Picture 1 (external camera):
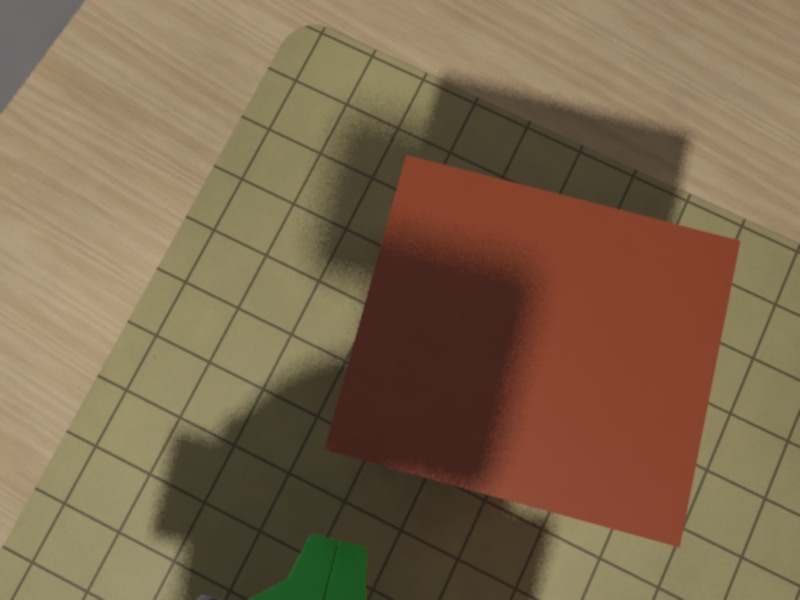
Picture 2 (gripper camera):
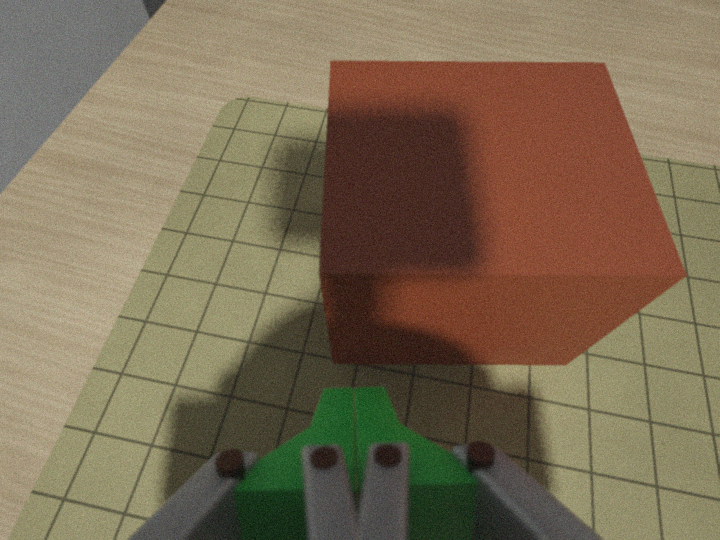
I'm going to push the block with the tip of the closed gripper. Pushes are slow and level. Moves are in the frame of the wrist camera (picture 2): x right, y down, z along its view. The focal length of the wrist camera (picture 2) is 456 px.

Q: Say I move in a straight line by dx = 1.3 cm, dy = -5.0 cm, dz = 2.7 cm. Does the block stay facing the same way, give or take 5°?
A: No

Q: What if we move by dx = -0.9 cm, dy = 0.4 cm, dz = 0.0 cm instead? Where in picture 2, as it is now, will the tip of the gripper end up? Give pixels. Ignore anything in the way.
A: (313, 450)

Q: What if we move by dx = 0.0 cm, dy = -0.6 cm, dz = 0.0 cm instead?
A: (355, 404)

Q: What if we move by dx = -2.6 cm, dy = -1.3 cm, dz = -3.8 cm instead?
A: (161, 432)

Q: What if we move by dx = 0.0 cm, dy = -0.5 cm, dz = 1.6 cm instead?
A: (355, 391)

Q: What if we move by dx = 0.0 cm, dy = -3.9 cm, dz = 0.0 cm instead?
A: (355, 253)
